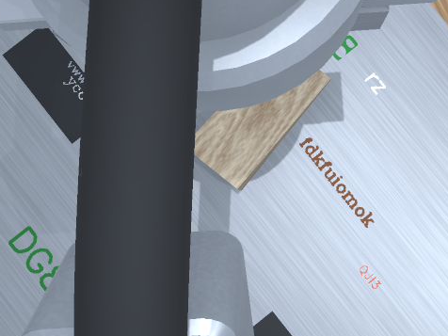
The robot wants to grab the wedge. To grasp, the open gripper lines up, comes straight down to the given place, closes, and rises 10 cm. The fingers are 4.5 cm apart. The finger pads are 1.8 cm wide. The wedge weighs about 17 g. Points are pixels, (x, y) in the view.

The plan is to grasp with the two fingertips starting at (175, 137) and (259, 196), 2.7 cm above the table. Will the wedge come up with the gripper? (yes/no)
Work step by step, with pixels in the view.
Way in: clear.
Between the pads: nothing. They close 0.4 cm short of it.
Answer: no
